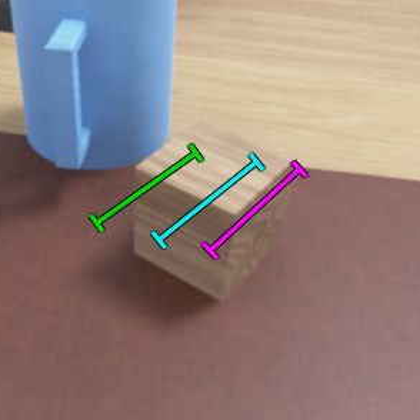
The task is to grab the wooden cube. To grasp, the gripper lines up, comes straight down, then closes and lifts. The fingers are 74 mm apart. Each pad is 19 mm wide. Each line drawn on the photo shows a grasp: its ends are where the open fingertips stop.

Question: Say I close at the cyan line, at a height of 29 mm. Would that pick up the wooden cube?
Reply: Yes.
